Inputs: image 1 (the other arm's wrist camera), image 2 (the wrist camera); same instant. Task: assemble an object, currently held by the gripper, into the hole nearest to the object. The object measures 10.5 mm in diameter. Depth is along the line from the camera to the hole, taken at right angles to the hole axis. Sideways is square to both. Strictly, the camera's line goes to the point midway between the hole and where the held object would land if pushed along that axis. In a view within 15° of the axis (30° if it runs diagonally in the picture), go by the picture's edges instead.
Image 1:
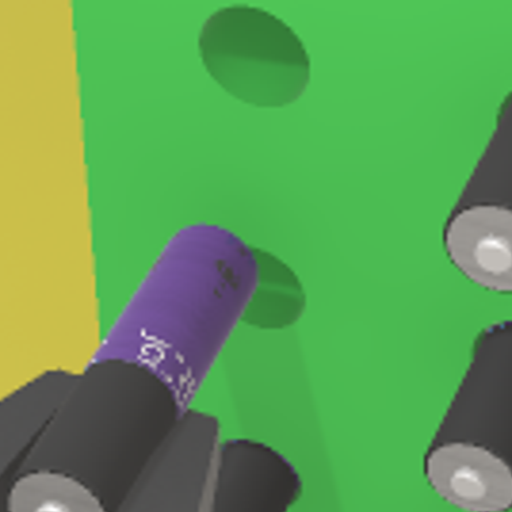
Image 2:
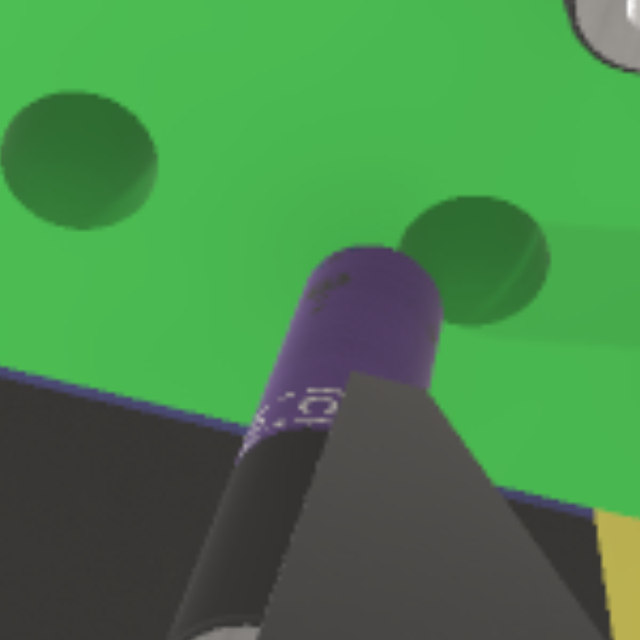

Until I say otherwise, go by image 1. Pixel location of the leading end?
[212, 265]
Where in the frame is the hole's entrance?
[255, 287]
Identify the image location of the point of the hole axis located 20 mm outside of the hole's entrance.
[180, 410]
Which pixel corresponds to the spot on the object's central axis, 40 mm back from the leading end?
[73, 489]
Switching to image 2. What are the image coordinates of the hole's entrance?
[472, 262]
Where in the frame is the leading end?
[372, 307]
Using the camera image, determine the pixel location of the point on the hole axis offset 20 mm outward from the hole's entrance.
[492, 427]
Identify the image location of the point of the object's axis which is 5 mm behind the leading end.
[363, 339]
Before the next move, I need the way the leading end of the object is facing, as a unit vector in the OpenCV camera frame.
[0.16, -0.30, 0.94]
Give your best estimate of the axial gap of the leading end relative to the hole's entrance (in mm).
5.8 mm
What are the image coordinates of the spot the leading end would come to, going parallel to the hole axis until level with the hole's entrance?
[371, 265]
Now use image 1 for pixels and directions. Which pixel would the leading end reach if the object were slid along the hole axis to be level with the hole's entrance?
[233, 231]
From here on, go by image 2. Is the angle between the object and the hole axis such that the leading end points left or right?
right
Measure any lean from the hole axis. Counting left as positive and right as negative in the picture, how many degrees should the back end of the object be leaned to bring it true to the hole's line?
-7.5°
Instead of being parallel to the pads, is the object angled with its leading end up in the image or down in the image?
down
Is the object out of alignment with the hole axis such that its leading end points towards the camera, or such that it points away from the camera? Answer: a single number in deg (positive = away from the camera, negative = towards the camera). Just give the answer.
8.3
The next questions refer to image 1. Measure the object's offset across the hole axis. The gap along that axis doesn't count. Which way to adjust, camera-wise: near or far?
Far.
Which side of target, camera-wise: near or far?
Near.
